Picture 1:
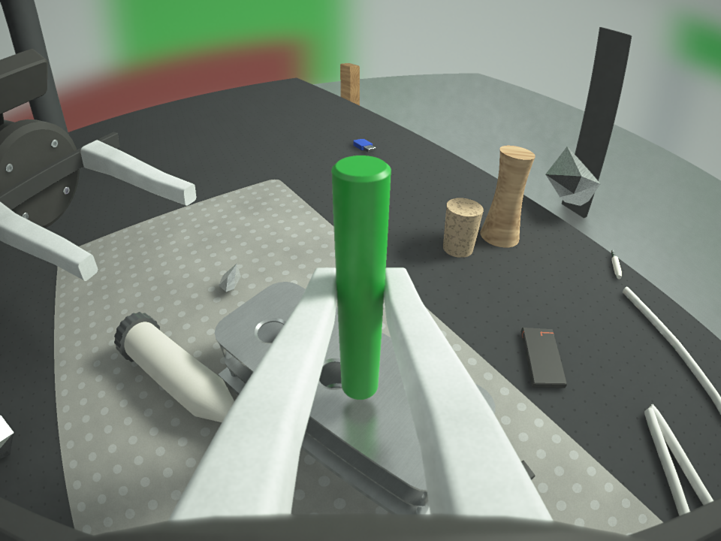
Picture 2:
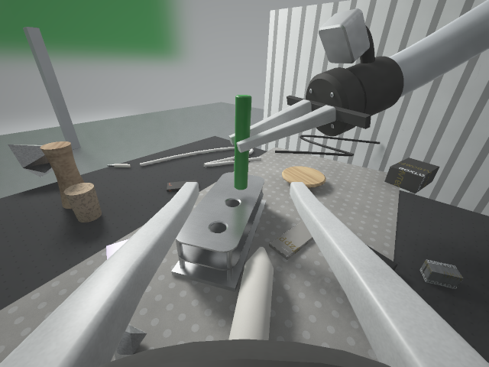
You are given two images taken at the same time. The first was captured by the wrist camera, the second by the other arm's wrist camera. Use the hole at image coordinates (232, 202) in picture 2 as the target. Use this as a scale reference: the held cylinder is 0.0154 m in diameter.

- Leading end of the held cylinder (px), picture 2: (240, 187)
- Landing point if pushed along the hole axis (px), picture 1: (359, 398)
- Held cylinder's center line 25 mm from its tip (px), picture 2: (241, 167)
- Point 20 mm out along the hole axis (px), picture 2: (232, 186)
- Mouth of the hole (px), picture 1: (334, 373)

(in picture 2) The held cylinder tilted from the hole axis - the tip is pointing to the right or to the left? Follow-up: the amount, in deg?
1 degree left

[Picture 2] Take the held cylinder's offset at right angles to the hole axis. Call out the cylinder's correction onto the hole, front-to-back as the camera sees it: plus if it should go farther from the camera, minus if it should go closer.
-16 mm

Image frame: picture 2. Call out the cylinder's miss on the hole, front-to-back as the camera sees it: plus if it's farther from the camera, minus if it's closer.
+16 mm
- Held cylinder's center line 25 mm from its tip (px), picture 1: (360, 349)
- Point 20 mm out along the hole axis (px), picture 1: (332, 346)
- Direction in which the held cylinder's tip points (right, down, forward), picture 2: [-0.04, 0.88, 0.48]
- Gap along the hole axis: 10 mm
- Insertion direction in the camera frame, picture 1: [0.00, 0.78, 0.63]
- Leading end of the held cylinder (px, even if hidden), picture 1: (359, 385)

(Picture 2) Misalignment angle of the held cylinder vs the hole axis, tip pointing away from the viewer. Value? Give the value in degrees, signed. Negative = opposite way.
0
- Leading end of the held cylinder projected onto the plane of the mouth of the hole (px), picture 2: (240, 194)

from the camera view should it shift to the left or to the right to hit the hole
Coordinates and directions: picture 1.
to the left
